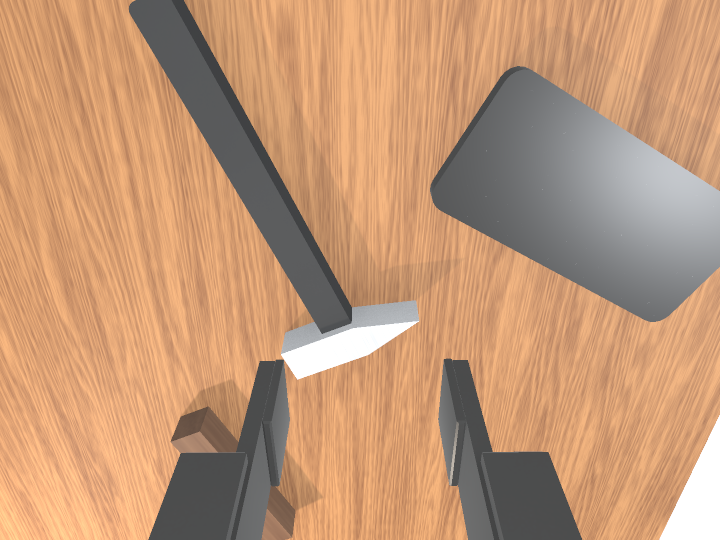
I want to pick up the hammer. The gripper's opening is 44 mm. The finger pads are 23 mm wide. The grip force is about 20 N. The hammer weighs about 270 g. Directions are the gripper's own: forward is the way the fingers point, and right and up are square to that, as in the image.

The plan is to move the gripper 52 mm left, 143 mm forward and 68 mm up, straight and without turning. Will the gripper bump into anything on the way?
Yes

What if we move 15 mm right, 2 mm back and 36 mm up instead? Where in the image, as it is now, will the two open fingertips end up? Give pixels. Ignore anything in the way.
(334, 288) and (511, 287)

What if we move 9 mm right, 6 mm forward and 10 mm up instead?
(317, 351) and (470, 350)

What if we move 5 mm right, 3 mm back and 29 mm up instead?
(295, 311) and (469, 310)

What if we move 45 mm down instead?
(297, 492) and (431, 492)
